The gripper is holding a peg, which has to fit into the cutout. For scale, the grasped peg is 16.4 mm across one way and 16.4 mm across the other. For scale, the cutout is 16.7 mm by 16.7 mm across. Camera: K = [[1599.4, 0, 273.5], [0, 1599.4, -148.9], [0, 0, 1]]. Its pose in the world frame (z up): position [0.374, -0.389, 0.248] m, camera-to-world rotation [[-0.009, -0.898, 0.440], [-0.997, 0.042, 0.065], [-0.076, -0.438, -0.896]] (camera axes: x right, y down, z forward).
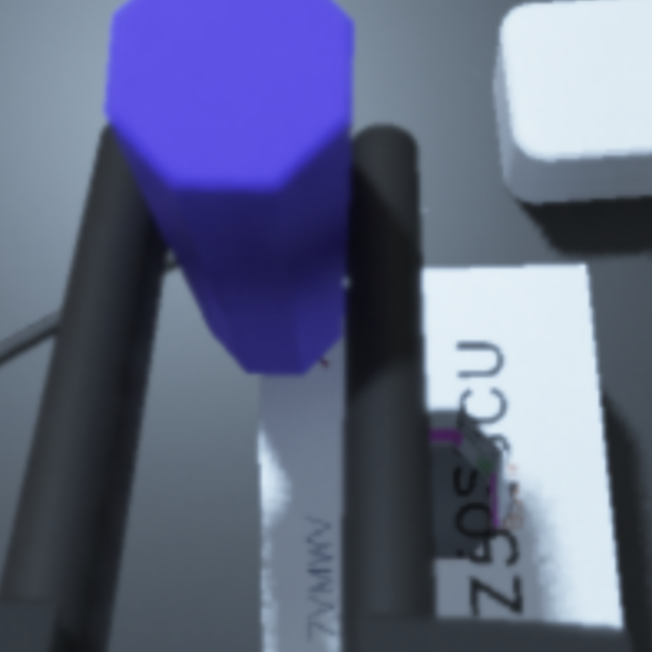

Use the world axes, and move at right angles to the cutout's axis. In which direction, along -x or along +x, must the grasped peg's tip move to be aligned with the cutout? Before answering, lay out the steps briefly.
Move right ≈ 18.7 mm, along [-0.01, -1.00, 0.00]
Move down in the image ≈ 20.6 mm, along [-1.00, 0.01, 0.00]
x: 18.7 × -0.01 + 20.6 × -1.0 = -20.8 mm
Final answer: -x
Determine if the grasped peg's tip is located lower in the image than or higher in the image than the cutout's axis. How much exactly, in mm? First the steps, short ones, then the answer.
Bottom at [277, 307], cutout at [435, 483]
Gap along the axis ≈ 0.6 mm
Pushed straight in, it lands at [277, 307]
Its miss has a component of 176.7 px up in the image
Scale that way ≈ 8.59 px/mm
Offset = 176.7 / 8.59 = 20.6 mm
Final answer: 20.6 mm higher
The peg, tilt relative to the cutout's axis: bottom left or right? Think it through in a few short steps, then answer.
Bottom at [277, 307]
50 mm back along its center line: [261, 225]
If it were straight, that would be at [238, 212]
The difference has a component of 22.5 px right
At about 10.3 px/mm, that's 22.5 / 10.3 = 2.2 mm
Its rear end leans asin(2.2 / 50) = 3° that way, so its bottom points left
Final answer: Left
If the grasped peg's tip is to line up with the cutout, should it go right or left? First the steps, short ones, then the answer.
Bottom at [277, 307], cutout at [435, 483]
Gap along the axis ≈ 0.6 mm
Pushed straight in, it lands at [277, 307]
Its miss has a component of 153.7 px left
Scale that way ≈ 8.2 px/mm
Offset = 153.7 / 8.2 = 18.7 mm
Final answer: Right
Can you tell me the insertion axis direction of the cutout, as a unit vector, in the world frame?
[0.00, 0.00, -1.00]
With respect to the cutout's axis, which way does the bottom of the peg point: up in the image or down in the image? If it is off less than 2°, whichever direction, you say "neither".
neither
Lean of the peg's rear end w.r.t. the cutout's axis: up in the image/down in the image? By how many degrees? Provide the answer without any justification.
1° down
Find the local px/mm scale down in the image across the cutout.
9.0
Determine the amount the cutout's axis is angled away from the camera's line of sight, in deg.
5
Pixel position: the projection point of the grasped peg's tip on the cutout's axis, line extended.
[435, 482]
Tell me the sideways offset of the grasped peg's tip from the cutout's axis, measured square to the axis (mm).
27.8
